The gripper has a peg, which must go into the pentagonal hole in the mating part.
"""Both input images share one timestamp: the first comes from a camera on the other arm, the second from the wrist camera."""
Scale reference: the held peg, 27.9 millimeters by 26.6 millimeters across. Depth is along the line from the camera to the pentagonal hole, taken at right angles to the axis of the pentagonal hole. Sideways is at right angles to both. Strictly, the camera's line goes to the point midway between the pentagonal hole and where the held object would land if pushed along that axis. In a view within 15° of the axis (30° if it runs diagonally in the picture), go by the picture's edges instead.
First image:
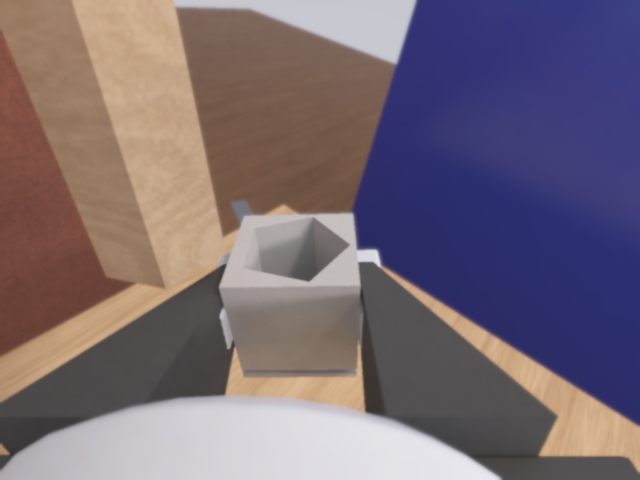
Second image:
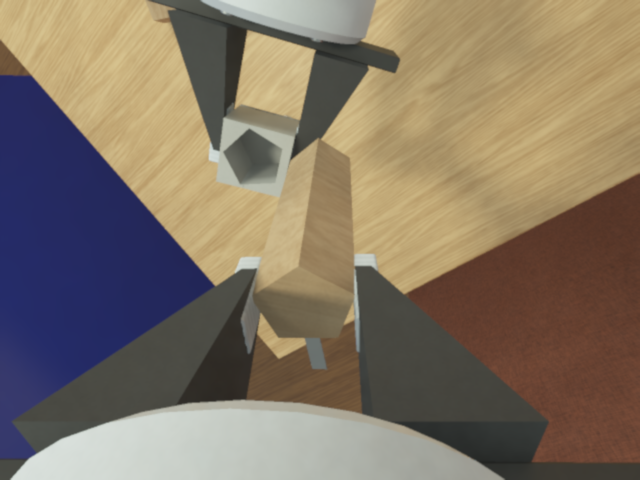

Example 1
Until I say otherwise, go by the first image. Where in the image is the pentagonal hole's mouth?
(294, 245)

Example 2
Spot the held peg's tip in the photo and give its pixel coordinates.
(169, 255)

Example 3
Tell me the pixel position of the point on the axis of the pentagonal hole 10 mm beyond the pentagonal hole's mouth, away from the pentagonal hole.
(291, 213)

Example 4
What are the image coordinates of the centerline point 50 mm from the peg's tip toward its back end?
(100, 29)

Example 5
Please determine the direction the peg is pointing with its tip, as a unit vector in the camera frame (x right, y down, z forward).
[0.04, 0.86, 0.51]

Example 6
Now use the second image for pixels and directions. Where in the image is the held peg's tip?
(320, 168)

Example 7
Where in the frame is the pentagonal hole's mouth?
(254, 160)

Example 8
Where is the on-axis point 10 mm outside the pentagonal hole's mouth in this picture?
(249, 166)

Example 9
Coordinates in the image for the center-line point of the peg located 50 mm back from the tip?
(314, 225)

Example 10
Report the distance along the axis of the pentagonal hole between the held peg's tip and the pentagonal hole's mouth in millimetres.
1.4 mm

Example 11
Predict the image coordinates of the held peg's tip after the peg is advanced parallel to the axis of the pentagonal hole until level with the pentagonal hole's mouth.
(320, 167)

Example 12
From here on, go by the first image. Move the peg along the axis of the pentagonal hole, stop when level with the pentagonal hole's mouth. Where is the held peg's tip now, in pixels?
(170, 259)

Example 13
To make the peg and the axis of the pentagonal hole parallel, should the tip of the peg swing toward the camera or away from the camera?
Away

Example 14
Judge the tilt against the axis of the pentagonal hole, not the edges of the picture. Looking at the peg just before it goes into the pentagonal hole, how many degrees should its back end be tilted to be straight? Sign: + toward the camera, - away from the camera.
+5°

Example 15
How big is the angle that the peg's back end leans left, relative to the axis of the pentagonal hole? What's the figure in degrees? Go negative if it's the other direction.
-1

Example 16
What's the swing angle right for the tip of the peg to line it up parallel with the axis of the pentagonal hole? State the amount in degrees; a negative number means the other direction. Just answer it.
1

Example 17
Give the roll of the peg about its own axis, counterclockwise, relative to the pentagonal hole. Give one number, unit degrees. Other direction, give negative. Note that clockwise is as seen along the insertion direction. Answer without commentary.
1
